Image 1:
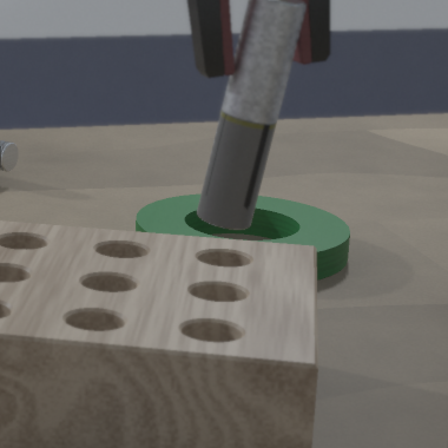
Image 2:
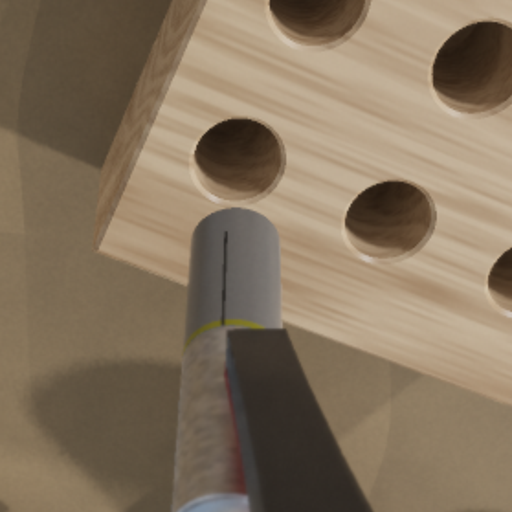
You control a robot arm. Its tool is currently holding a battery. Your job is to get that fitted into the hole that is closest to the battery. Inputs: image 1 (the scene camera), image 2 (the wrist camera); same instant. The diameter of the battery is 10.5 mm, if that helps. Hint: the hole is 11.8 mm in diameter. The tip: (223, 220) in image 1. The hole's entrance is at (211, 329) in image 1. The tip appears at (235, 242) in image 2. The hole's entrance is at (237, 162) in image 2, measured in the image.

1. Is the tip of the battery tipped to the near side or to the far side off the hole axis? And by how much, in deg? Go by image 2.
near side, 9°

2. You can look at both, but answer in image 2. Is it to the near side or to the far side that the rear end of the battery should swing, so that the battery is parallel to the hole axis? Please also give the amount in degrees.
near side, 9°

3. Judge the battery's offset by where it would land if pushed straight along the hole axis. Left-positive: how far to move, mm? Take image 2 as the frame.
-1.5 mm
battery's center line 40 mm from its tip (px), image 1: (273, 18)
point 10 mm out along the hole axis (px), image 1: (214, 281)
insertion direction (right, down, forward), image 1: [-0.02, 0.97, 0.26]
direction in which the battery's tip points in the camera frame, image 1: [-0.19, 0.94, 0.28]
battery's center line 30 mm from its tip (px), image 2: (230, 424)
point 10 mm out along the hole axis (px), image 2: (241, 193)
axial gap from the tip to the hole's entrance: 22.8 mm
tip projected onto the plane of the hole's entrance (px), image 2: (226, 164)
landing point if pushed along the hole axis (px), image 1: (216, 332)
